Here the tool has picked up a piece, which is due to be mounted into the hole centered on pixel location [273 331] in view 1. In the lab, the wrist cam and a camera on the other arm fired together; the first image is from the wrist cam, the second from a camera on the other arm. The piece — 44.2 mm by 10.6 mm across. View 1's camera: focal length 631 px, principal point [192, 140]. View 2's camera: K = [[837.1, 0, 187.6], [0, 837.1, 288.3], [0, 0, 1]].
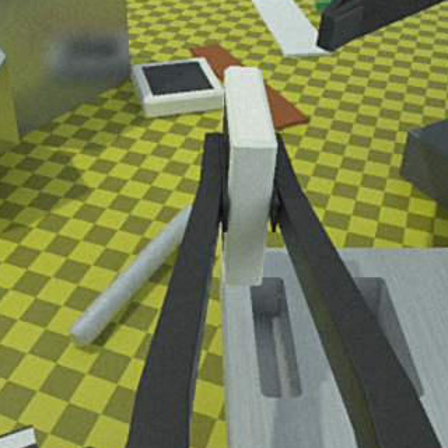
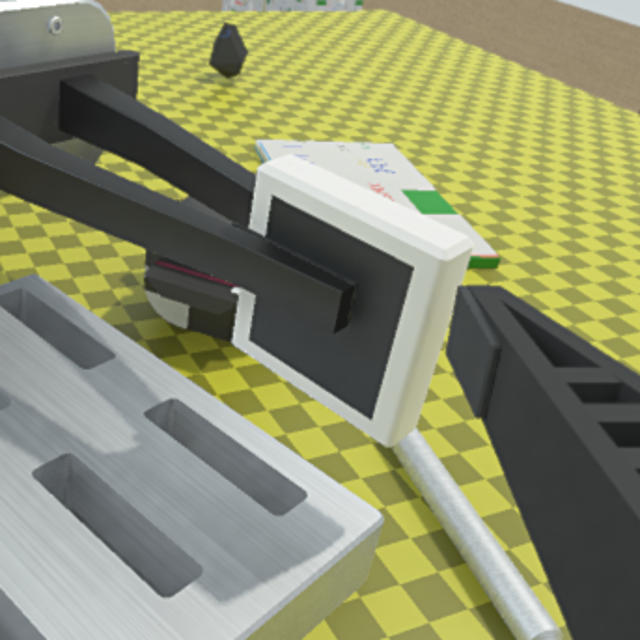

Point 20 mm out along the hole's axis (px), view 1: [278, 283]
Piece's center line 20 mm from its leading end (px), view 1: [241, 181]
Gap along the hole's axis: 23.7 mm
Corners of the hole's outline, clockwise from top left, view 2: [140, 413], [173, 396], [311, 495], [278, 519]
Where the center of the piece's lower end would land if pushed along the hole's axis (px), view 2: [301, 468]
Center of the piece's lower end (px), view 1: [237, 236]
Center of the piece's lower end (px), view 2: [318, 386]
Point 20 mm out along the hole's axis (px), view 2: [231, 384]
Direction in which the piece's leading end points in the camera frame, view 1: [-0.03, 0.86, 0.51]
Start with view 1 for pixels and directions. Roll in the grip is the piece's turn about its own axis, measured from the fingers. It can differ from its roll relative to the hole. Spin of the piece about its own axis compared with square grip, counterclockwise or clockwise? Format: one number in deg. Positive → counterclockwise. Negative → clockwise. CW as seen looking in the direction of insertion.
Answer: 0
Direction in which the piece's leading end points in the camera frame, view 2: [-0.09, 0.84, 0.54]
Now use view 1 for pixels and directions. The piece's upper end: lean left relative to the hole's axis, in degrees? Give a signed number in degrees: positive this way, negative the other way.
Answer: -1
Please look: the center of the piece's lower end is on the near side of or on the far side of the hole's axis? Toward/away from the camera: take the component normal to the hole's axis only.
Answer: Far side
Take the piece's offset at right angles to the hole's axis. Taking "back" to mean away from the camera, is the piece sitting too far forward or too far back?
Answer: too far back
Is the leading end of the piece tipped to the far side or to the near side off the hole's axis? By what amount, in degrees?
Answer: 2 degrees to the near side
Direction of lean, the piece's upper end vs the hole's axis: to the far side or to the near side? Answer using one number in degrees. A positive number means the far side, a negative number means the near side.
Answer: 2
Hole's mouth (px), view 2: [221, 452]
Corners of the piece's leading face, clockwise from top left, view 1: [221, 195], [245, 196], [256, 285], [227, 285]
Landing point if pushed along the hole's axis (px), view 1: [234, 292]
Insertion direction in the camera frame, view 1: [0.00, 0.84, 0.54]
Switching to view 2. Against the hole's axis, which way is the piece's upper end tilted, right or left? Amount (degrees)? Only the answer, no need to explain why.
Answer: 1 degree right
